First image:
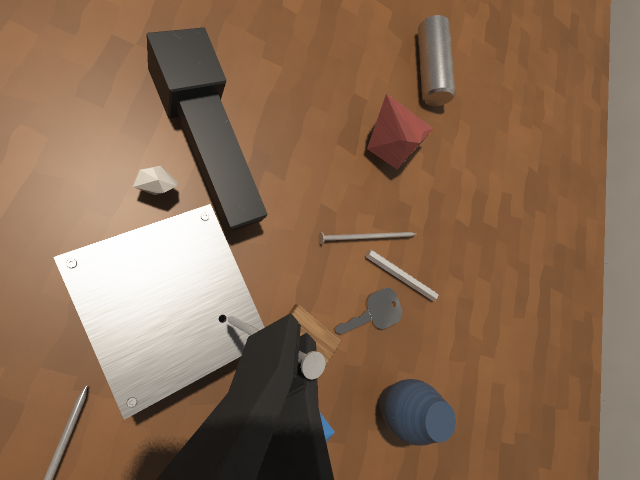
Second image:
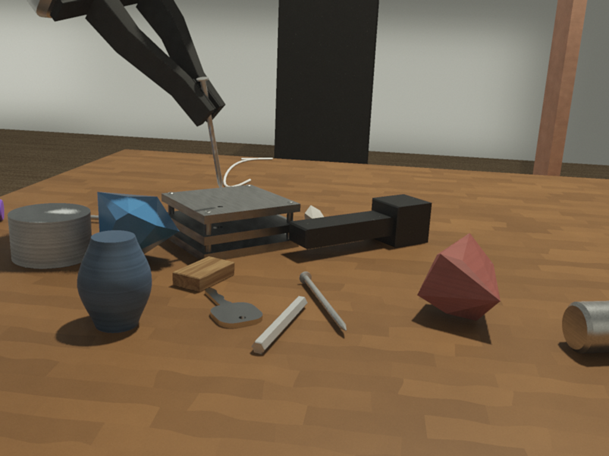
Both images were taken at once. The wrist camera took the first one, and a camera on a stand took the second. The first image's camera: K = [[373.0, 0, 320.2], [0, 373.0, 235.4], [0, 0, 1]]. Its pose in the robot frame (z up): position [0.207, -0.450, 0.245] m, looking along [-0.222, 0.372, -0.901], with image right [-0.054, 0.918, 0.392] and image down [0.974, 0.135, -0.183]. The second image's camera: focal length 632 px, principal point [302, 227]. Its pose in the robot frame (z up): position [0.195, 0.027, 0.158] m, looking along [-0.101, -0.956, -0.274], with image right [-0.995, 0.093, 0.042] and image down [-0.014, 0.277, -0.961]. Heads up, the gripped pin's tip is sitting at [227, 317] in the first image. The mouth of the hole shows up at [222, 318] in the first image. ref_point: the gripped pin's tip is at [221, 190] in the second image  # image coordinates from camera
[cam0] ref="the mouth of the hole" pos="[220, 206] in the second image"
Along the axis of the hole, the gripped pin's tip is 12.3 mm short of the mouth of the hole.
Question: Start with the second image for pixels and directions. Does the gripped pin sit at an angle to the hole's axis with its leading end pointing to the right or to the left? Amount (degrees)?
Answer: right, 9.1°

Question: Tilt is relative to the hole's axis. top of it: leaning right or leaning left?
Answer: left

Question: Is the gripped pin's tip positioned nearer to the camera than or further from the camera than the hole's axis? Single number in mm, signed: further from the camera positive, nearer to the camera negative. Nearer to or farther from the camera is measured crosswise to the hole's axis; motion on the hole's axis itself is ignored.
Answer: -0.6

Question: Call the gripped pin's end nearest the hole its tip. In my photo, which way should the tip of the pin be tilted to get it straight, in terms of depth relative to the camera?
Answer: Toward the camera

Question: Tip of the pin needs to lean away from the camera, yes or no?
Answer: No
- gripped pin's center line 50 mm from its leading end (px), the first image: [271, 341]
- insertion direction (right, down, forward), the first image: [-0.39, 0.18, 0.90]
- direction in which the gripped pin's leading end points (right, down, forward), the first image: [-0.53, 0.01, 0.85]
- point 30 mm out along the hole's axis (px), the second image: [220, 165]
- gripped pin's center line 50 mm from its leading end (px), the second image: [210, 123]
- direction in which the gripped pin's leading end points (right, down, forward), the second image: [0.10, 0.89, 0.45]
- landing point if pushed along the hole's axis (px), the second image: [221, 206]
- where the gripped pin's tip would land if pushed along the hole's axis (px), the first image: [223, 317]

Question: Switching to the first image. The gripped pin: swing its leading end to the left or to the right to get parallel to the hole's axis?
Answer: right

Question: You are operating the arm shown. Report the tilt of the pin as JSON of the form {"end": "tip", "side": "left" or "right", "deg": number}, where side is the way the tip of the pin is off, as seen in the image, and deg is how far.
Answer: {"end": "tip", "side": "left", "deg": 9.5}
